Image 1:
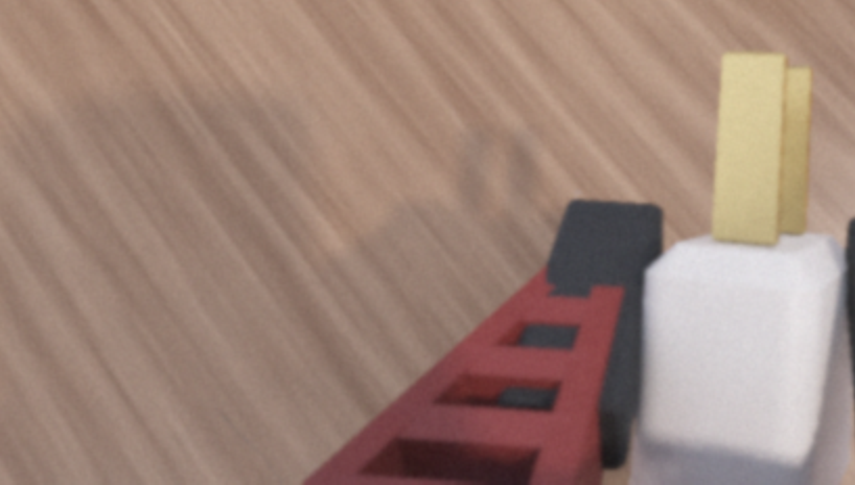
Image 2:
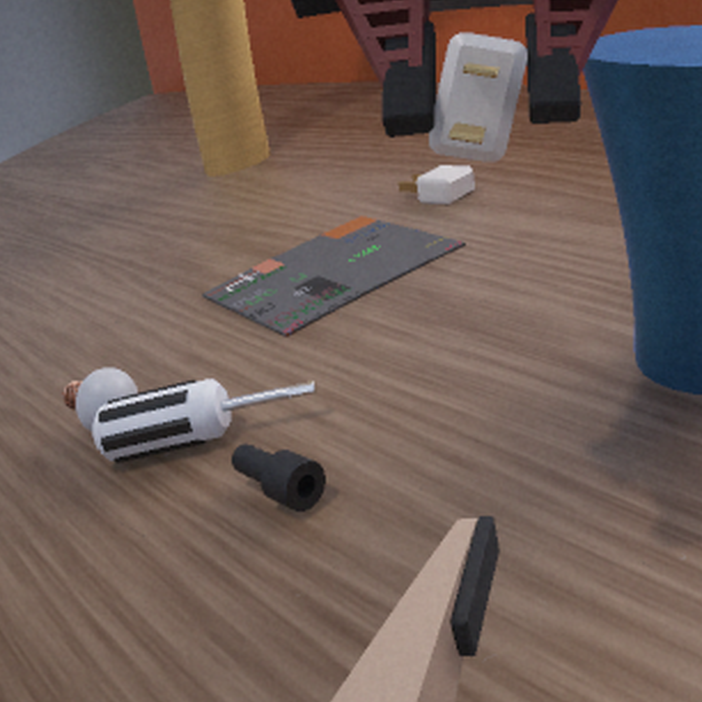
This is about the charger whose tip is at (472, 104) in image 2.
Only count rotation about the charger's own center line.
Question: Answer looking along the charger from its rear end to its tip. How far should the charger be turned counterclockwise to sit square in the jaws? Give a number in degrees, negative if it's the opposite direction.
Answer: -15
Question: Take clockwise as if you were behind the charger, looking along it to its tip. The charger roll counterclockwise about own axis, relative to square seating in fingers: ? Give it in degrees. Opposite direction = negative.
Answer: 15
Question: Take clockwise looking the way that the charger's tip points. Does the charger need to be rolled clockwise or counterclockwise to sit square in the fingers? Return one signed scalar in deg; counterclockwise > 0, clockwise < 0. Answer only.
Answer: -15
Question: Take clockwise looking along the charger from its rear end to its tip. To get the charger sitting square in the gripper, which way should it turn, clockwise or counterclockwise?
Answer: clockwise
